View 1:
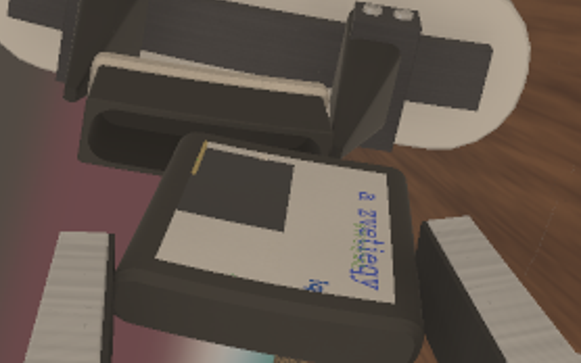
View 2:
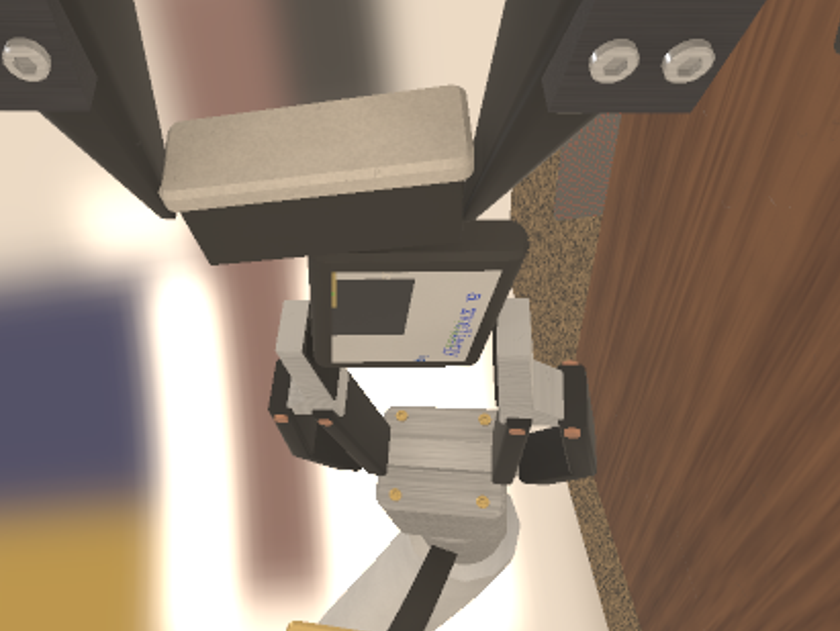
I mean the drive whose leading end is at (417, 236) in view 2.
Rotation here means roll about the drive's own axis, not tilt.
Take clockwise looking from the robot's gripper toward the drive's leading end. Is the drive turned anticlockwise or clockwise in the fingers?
Clockwise
